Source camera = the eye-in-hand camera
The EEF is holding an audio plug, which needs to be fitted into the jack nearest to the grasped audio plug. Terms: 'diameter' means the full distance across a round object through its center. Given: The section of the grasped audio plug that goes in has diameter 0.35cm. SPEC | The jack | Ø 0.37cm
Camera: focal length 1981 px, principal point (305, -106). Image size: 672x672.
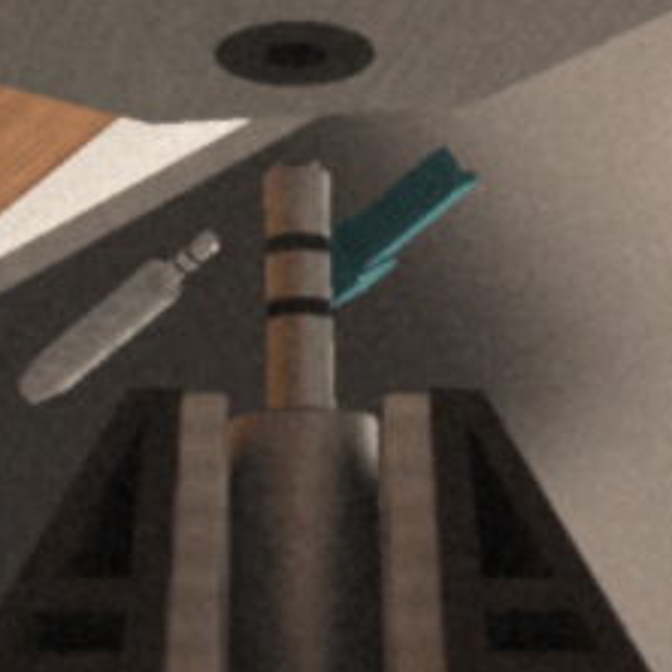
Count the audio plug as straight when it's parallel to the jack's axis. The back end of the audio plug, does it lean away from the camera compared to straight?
Yes
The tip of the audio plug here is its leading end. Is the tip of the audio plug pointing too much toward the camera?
Yes
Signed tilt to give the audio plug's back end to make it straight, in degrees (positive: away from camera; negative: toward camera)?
-5°
